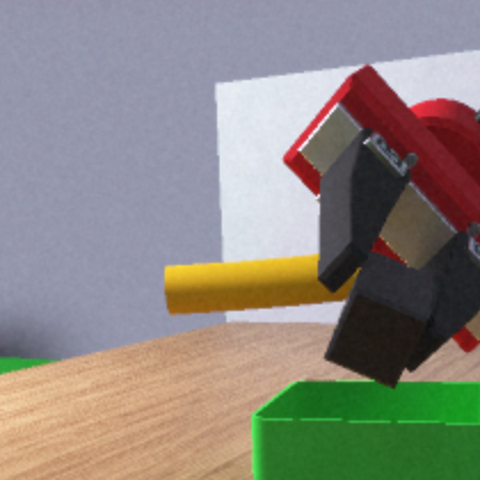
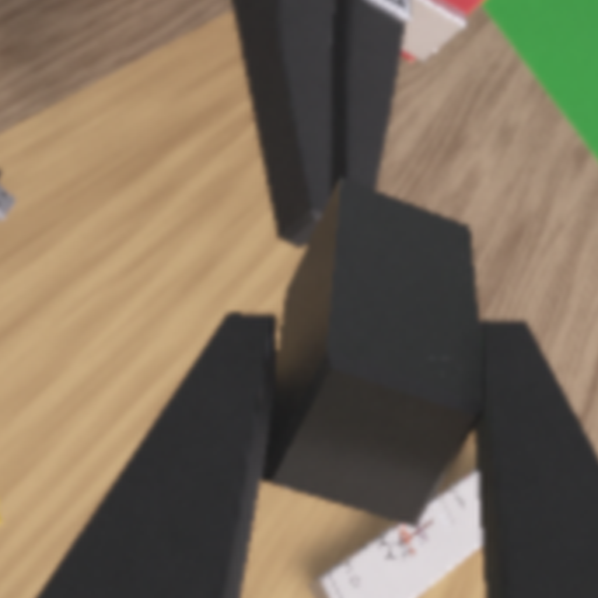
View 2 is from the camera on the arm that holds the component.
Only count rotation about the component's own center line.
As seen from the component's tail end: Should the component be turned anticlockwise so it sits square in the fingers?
Yes

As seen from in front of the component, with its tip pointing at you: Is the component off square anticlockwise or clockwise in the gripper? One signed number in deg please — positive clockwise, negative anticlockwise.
-21

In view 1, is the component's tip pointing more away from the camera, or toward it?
Toward

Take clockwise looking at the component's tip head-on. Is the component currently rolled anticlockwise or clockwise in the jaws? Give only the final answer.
Anticlockwise
